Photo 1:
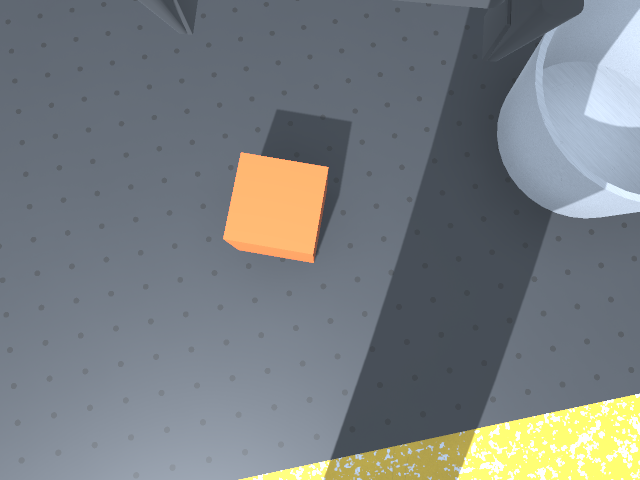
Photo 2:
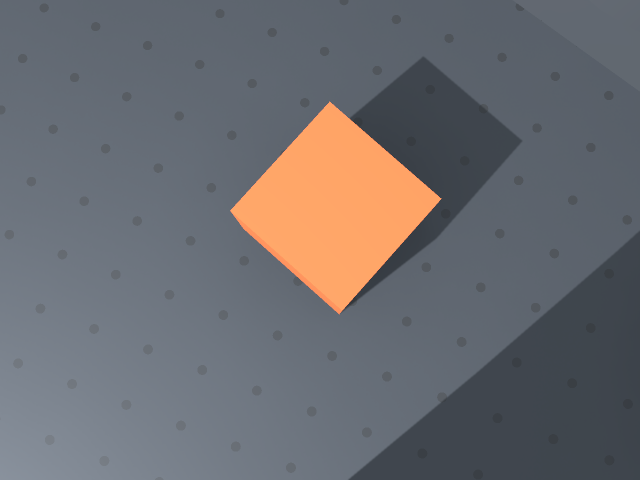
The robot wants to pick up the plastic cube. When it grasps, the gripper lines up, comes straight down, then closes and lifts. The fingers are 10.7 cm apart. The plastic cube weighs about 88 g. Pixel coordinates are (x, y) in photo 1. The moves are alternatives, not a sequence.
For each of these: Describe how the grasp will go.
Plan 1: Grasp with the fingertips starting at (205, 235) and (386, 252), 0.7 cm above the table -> It's held firmly, and lifts cleanly.
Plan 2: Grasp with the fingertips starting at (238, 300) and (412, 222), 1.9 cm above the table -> It slips out as the fingers close.
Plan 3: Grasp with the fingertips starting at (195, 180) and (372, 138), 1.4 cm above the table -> It slips out as the fingers close.
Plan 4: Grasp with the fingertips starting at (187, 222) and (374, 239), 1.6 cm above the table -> It's held firmly, and lifts cleanly.
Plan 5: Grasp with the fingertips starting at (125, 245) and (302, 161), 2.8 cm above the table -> A finger hits the plastic cube on the way in.
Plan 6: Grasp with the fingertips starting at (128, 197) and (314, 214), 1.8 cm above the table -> A finger hits the plastic cube on the way in.
